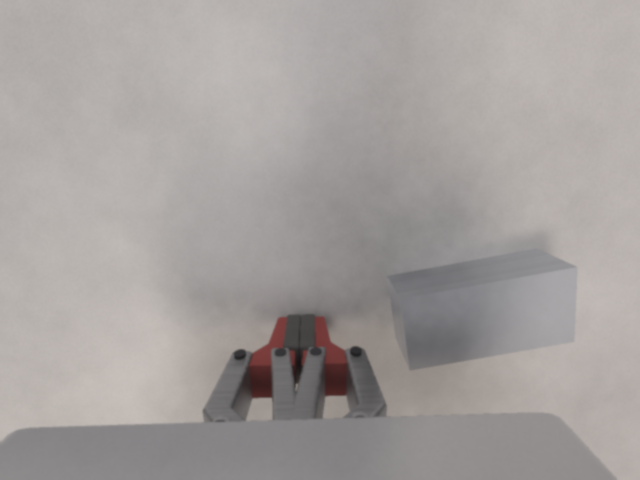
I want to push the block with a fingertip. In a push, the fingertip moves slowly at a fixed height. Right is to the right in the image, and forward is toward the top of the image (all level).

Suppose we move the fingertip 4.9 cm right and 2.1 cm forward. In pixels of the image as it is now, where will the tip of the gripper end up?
(408, 288)

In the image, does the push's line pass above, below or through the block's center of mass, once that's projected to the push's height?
Above it

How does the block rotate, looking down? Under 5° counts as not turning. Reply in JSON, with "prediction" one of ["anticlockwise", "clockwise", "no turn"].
{"prediction": "clockwise"}
